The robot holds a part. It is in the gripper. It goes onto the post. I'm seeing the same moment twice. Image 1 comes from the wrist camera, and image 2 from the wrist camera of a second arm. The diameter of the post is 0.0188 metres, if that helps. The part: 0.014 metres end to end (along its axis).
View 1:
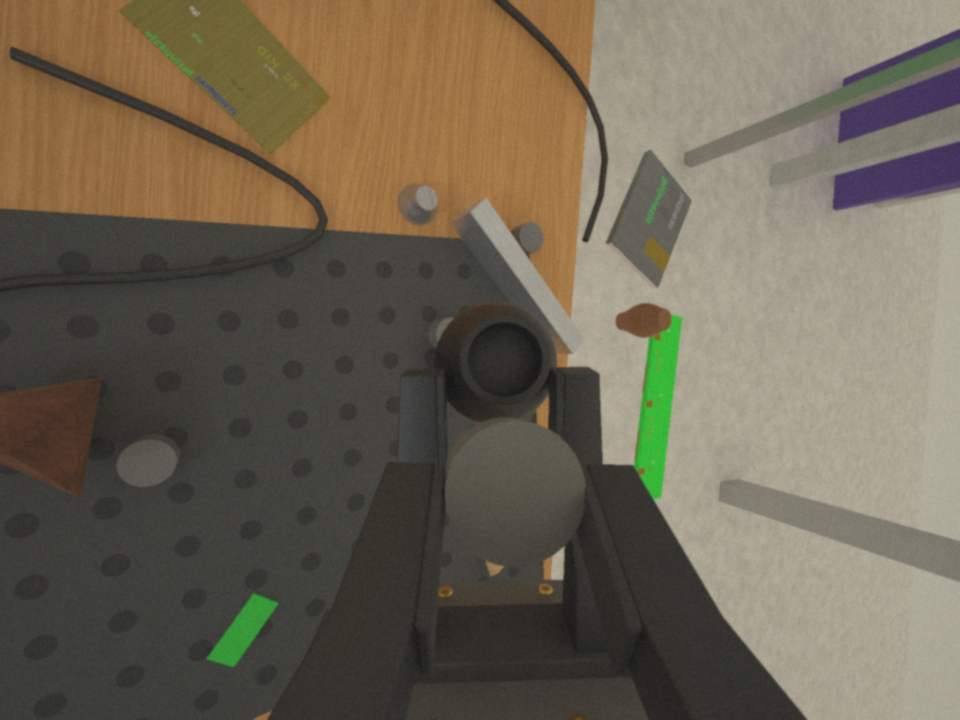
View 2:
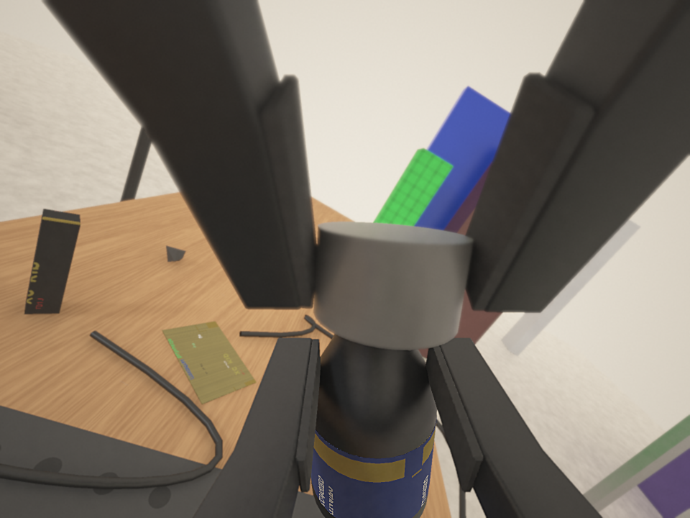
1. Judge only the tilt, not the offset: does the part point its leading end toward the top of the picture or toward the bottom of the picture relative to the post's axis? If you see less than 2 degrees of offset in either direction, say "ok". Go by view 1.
Down

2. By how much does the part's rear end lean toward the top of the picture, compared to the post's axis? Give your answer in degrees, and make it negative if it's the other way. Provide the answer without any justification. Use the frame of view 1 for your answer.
4

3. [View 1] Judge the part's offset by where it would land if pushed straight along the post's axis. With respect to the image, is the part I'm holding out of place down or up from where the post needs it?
down

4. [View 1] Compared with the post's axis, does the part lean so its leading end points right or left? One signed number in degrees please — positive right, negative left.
-4

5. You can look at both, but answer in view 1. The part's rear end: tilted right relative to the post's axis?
Yes

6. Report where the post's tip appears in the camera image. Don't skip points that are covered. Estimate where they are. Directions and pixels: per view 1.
(505, 359)

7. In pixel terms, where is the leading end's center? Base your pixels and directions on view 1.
(503, 477)

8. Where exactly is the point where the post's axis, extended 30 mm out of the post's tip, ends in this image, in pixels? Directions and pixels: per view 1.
(524, 352)

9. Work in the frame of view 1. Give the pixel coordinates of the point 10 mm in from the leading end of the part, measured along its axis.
(512, 487)

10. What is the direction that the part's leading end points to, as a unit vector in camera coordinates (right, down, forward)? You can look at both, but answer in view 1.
[-0.09, 0.10, 0.99]

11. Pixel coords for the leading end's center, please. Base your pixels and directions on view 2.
(383, 314)

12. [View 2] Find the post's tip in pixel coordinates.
(374, 274)

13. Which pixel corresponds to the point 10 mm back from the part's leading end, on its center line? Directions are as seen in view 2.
(390, 256)

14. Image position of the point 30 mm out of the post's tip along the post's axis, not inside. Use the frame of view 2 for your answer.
(378, 145)

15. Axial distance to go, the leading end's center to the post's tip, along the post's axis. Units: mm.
1.3 mm

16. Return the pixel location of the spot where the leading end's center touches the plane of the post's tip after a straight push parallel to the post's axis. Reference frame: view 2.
(383, 321)

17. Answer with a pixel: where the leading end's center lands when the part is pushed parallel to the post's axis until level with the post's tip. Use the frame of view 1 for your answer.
(503, 475)
